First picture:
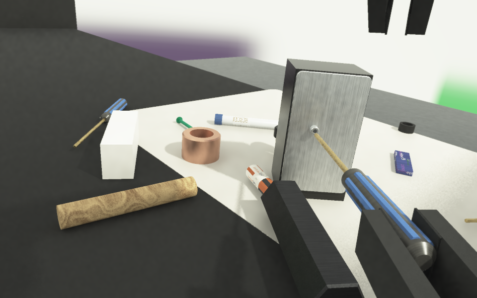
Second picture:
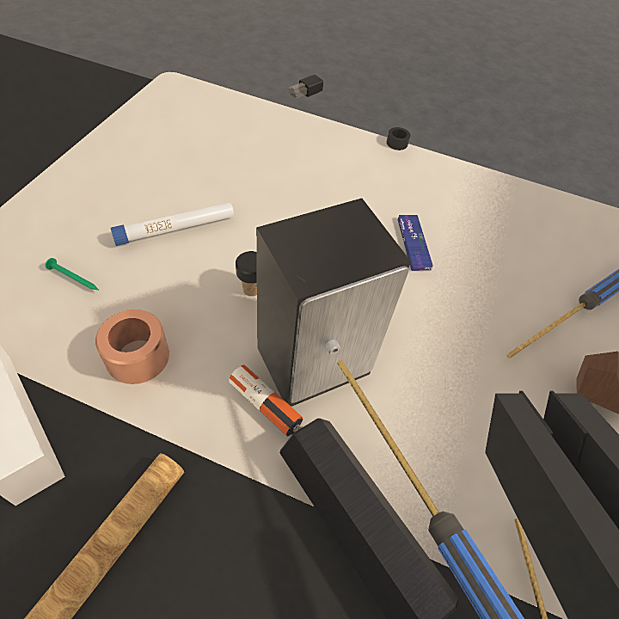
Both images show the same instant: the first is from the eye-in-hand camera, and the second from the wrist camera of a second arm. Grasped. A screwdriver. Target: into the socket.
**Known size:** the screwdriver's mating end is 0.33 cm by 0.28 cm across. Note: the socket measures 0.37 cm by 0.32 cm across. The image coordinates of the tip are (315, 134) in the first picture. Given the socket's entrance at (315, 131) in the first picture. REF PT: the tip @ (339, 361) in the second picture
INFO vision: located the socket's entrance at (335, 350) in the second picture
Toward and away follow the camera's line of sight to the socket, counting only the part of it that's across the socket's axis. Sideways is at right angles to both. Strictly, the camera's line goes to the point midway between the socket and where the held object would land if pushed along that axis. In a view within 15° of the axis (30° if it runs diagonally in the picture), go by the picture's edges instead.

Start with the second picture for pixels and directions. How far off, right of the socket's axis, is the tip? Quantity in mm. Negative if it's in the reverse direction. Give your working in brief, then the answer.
Tip at (339, 361), socket at (335, 350)
Gap along the axis ≈ 6.3 mm
Pushed straight in, it lands at (334, 351)
Its miss has a component of 1.4 px left
Scale that way ≈ 1.94 px/mm
Offset = 1.4 / 1.94 = 0.7 mm
Answer: -0.7
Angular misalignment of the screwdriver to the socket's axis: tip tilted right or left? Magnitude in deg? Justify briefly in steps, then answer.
Tip at (339, 361)
50 mm back along its center line: (392, 444)
If it were straight, that would be at (390, 448)
The difference has a component of 3.6 px right
At about 2.2 px/mm, that's 3.6 / 2.2 = 1.6 mm
Its tail end leans asin(1.6 / 50) = 2° that way, so its tip points left
Answer: 2° left
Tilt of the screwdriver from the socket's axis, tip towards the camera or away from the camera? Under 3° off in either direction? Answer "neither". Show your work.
Tip at (339, 361)
50 mm back along its center line: (392, 444)
If it were straight, that would be at (390, 448)
The difference has a component of 2.3 px towards the camera
At about 0.49 px/mm, that's 2.3 / 0.49 = 4.7 mm
Its tail end leans asin(4.7 / 50) = 5° that way, so its tip points away from the camera
Answer: away
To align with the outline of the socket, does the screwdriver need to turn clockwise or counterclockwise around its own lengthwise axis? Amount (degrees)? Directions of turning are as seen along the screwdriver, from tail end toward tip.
Hard to tell from this view: probably between 48° clockwise and 13° counterclockwise. A closer look or another angle would help.
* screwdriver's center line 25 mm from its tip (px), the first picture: (324, 144)
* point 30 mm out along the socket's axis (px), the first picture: (324, 146)
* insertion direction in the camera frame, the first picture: [-0.01, -0.39, 0.92]
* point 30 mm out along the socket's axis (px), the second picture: (363, 399)
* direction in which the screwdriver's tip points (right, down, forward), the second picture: [-0.44, -0.68, 0.59]
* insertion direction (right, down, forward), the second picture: [-0.43, -0.74, 0.51]
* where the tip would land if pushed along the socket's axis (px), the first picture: (314, 131)
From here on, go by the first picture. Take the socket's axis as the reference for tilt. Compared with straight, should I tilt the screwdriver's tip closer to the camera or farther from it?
Closer to the camera.
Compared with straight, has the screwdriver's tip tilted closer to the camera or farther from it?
Farther from the camera.
